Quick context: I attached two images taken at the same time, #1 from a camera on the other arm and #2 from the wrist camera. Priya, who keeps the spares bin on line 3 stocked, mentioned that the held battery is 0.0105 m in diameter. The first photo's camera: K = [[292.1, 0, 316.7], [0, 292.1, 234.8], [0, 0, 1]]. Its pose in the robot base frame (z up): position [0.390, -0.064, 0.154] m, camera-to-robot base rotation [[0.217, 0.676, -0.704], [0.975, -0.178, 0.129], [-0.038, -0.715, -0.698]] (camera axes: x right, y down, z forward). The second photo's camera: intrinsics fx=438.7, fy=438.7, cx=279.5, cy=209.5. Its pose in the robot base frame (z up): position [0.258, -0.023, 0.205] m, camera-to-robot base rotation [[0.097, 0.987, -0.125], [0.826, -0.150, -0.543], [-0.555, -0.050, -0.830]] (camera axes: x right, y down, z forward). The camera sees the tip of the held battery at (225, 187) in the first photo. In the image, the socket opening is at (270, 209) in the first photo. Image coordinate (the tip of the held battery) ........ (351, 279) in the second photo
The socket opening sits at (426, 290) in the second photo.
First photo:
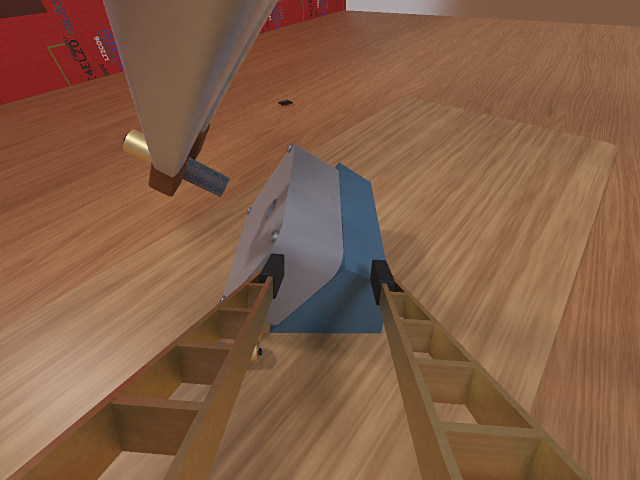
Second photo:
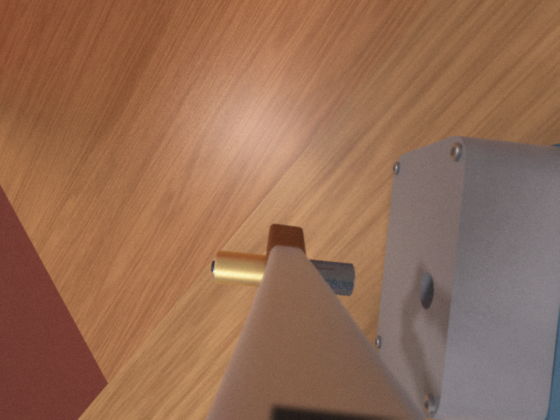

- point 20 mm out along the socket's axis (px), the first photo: (234, 190)
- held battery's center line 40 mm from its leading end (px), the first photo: (138, 144)
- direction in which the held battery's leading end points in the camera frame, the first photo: [0.83, 0.41, 0.38]
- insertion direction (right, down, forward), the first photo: [0.83, 0.41, 0.38]
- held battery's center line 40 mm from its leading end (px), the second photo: (228, 267)
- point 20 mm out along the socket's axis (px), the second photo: (365, 284)
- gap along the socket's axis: 24.2 mm
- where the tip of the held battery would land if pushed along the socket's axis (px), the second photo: (425, 286)
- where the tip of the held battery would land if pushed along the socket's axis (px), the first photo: (269, 209)

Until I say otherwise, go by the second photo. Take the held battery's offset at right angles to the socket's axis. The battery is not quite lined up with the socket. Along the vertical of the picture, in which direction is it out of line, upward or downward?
Upward

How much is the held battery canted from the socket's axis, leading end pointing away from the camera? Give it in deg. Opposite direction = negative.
0.0

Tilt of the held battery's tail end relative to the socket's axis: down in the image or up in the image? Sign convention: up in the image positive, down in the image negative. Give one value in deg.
0.0

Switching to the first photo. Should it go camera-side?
Yes.

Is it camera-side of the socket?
No.
